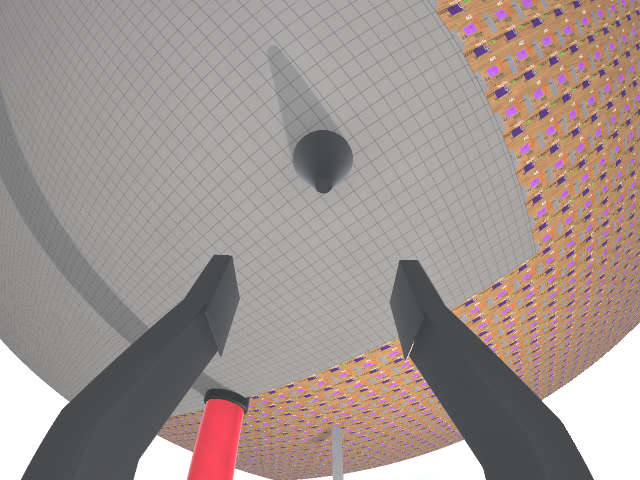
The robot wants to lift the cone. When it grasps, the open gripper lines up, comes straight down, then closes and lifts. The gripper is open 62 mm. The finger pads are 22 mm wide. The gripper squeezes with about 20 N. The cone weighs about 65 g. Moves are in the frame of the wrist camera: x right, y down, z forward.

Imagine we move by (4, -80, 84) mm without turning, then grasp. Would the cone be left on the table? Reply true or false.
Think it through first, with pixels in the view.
Open fingertips: (279, 148) and (366, 150)
Their height above the table: 51 mm
Way in: clear.
The fingers overlap it by 10 mm from their tips.
They meet a corner or a slope.
That's too steep for friction to hold.
Answer: true

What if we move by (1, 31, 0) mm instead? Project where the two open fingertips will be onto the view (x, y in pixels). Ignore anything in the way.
(241, 351) and (392, 354)

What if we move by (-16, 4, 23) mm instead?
(219, 279) and (347, 284)

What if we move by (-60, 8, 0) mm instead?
(120, 289) and (241, 301)

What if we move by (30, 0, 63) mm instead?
(314, 264) and (412, 266)
